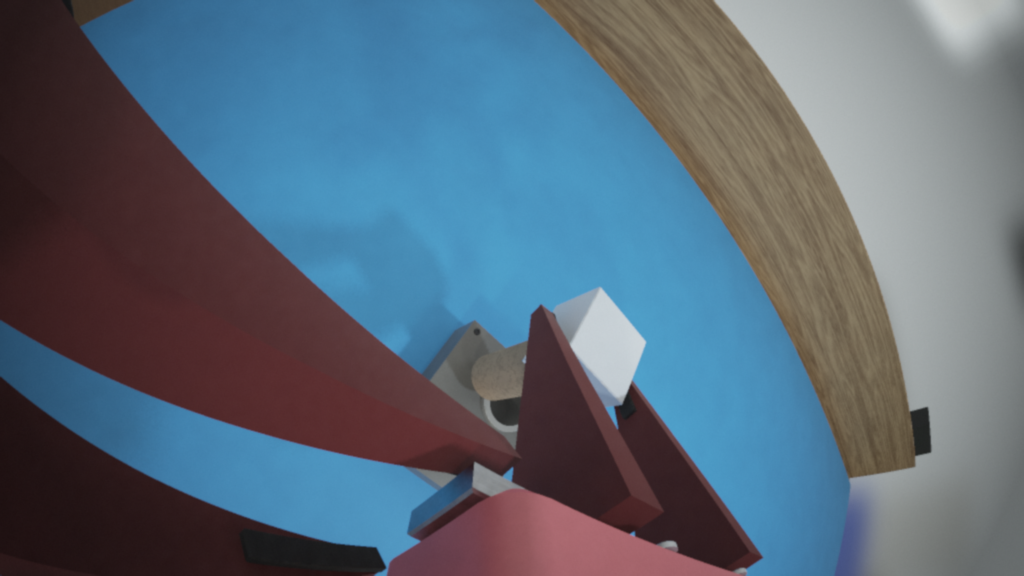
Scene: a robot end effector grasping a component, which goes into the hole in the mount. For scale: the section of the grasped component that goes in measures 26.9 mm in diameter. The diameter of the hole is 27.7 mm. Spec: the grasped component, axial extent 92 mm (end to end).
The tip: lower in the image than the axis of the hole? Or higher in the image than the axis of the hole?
Higher

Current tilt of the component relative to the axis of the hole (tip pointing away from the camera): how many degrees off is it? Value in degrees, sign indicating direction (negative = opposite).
-3.2

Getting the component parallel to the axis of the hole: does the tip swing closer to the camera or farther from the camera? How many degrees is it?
3.2° farther

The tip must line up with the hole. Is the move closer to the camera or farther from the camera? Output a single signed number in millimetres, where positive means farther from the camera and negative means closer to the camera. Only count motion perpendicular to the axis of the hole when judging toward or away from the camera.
14.1

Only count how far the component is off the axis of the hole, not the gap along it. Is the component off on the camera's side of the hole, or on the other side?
the camera's side
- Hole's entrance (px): [509, 403]
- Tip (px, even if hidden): [490, 377]
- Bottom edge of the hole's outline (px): [513, 425]
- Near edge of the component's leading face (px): [472, 380]
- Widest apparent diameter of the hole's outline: 45 px
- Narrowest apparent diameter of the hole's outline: 38 px
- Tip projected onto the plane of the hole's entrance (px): [484, 379]
